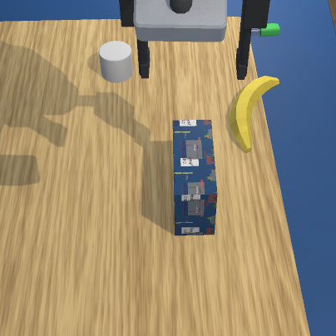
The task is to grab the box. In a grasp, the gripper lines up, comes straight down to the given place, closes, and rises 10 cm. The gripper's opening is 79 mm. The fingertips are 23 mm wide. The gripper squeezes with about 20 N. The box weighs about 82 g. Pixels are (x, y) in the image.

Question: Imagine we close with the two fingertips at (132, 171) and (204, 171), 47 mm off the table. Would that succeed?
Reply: No.
